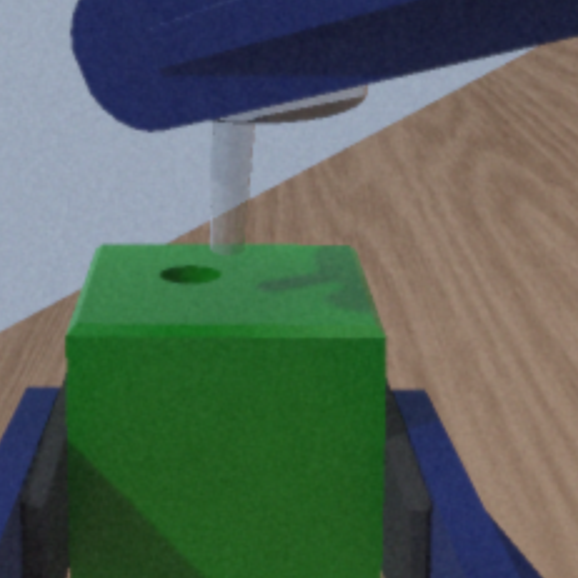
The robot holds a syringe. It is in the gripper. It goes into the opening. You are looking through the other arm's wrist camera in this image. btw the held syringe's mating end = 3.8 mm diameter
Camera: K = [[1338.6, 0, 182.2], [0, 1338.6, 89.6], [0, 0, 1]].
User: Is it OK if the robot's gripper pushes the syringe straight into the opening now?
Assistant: No. Tilt the syringe's back end 3° left and 8° away from the camera, pivoting on its tip. Shift the syringe 3.5 mm left and 6.9 mm away from the camera. Then push it straight in.
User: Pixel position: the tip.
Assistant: (227, 248)
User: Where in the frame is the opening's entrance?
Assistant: (190, 274)
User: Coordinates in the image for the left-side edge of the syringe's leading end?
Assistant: (210, 247)
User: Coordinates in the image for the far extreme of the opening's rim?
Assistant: (190, 265)
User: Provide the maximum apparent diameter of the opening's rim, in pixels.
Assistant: 62 px
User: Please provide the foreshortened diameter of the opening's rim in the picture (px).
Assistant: 18 px
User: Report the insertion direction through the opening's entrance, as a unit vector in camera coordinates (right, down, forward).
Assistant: [0.00, 0.99, 0.16]
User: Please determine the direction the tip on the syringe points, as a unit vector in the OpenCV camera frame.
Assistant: [-0.04, 0.96, 0.29]
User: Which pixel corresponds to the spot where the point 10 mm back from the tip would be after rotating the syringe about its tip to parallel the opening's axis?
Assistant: (227, 140)
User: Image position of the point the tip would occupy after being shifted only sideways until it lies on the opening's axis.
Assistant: (190, 228)
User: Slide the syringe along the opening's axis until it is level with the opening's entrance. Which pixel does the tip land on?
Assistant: (227, 296)
